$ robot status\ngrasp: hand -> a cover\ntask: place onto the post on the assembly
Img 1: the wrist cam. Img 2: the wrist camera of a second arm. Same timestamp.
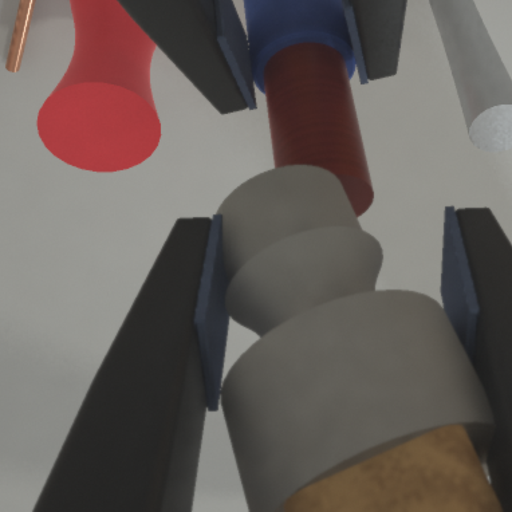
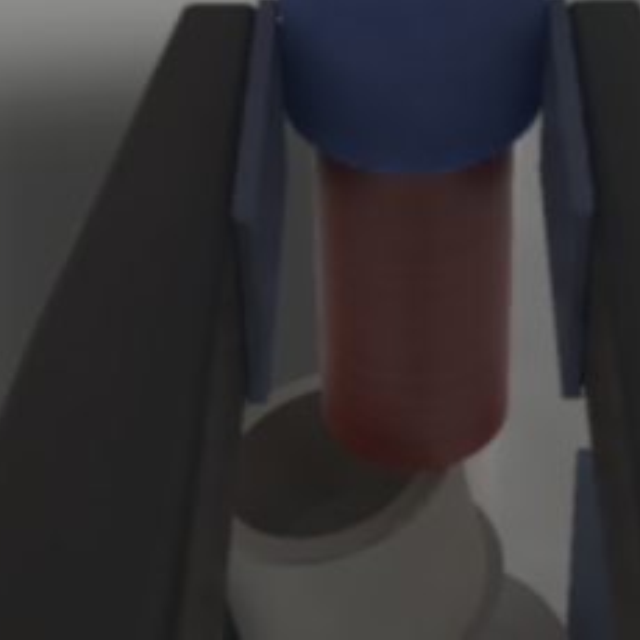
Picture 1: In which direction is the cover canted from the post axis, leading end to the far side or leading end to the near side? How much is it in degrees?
4° to the far side

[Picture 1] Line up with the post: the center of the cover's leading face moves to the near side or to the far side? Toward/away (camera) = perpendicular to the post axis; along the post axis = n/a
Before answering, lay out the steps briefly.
Picture 1: leading end at (279, 211), post at (327, 202)
Picture 2: leading end at (324, 457), post at (415, 398)
Let g be the gap along the axis, d the offset away from picture 1's camera, and s the offset to the right in picture 1
s ≈ -6.7 mm
In picture 1 it looks 0.0 mm out along the axis: 0.84 g + 0.55 d + 0.02 s = 0.0
In picture 2 it looks 3.8 mm out along the axis: 0.72 g - 0.68 d - 0.08 s = 3.8
Solving: g = 2.0 mm, d = -2.7 mm
Answer: Far side

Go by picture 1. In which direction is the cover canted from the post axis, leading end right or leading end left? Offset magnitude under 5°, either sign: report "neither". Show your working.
Leading end at (279, 211)
30 mm back along its center line: (355, 411)
If it were straight, that would be at (307, 432)
The difference has a component of 51.1 px right
At about 8.9 px/mm, that's 51.1 / 8.9 = 5.7 mm
Its rear end leans asin(5.7 / 30) = 11° that way, so its leading end points left
Answer: Left
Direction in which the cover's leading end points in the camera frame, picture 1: [-0.34, -0.66, 0.67]
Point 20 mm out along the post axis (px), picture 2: (416, 599)
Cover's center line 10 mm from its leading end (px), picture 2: (355, 565)
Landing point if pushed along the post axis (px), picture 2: (324, 436)
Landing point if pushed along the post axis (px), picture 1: (277, 199)
